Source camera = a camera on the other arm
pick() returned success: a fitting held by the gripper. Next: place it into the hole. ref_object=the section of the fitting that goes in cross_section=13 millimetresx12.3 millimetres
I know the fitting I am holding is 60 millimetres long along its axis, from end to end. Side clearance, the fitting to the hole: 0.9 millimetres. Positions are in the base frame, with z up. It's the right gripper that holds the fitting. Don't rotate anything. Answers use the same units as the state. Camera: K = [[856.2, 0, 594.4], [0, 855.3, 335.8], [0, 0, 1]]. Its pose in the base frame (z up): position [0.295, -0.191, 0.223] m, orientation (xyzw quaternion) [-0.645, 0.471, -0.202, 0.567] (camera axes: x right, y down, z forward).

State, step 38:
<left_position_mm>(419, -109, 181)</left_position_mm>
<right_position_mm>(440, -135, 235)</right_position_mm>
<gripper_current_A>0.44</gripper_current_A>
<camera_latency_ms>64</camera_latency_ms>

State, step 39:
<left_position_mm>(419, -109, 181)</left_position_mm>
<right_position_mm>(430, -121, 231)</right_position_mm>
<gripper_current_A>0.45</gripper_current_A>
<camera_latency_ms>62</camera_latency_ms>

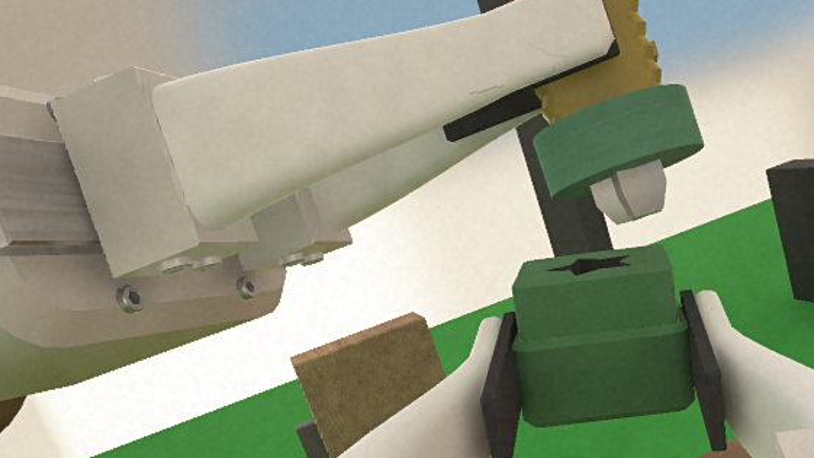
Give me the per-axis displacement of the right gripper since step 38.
(-10, 14, -4)
